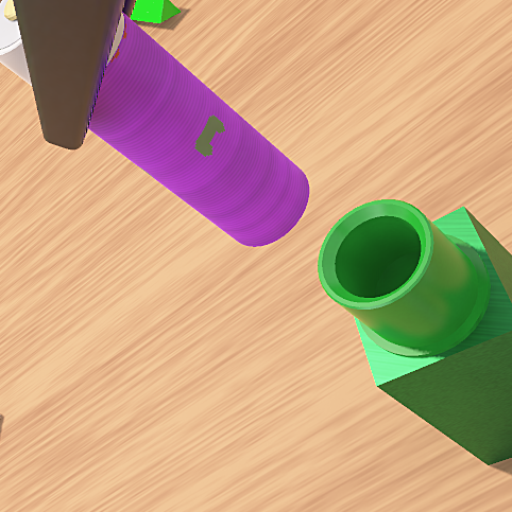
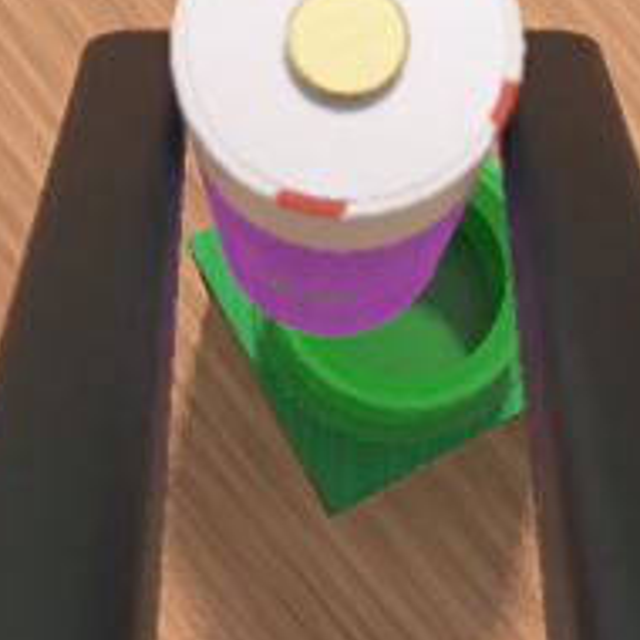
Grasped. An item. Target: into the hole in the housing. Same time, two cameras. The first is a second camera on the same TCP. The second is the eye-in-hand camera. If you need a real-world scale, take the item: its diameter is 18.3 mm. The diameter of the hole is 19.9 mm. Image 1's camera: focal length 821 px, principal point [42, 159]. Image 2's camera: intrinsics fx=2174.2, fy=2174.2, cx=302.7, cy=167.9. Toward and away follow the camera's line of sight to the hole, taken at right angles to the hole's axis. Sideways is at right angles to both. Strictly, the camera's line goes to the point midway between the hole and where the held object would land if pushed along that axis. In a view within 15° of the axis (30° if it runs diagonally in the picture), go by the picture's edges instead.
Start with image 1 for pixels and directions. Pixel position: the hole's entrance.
[371, 252]
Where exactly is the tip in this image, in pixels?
[268, 205]
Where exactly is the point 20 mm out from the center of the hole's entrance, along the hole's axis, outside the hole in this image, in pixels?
[321, 208]
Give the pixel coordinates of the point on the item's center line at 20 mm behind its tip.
[203, 152]
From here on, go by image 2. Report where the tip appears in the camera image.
[331, 223]
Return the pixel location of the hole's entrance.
[406, 274]
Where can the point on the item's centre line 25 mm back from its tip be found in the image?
[335, 171]
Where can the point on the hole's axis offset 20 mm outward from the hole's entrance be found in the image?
[416, 247]
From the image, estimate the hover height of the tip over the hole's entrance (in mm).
36 mm
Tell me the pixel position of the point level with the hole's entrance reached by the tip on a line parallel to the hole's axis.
[326, 276]
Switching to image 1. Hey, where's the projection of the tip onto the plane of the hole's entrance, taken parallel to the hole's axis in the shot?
[365, 284]
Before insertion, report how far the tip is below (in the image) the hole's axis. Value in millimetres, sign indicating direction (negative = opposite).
6
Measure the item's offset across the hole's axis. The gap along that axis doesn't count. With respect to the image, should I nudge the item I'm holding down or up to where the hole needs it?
up
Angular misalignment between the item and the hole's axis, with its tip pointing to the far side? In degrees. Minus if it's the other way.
0
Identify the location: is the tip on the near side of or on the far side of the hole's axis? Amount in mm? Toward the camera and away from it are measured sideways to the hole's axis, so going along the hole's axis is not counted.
near side, 5 mm
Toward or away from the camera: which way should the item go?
Away from the camera
